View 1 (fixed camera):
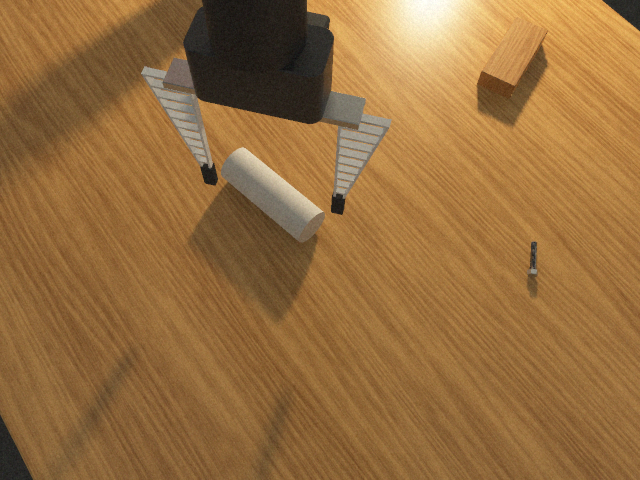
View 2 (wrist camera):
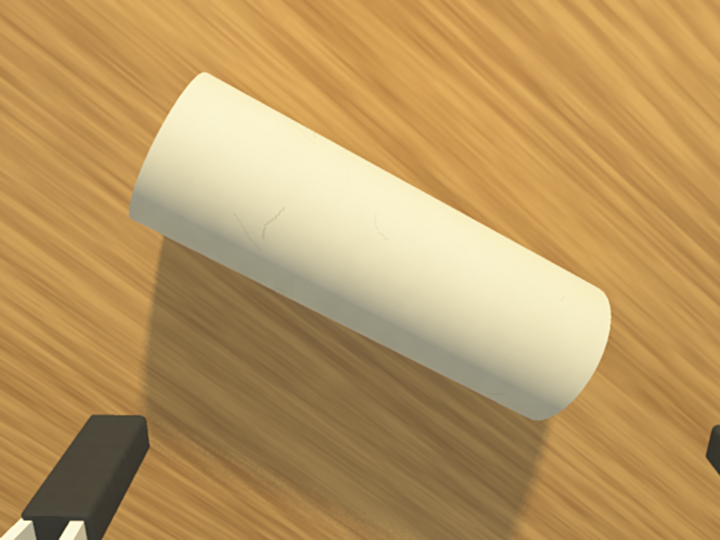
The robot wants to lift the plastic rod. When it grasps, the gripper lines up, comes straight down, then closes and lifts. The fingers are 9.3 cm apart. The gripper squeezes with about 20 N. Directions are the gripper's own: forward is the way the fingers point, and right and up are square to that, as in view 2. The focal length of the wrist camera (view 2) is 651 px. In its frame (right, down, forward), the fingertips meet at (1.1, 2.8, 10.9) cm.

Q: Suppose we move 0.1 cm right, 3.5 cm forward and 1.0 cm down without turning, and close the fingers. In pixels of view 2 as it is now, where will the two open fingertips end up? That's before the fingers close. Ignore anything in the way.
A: (206, 375) and (625, 381)

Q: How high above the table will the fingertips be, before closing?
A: 1.6 cm

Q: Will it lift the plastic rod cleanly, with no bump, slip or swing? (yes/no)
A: no

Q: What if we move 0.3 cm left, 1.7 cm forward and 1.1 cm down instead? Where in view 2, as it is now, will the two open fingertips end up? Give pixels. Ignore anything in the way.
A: (167, 429) and (638, 437)
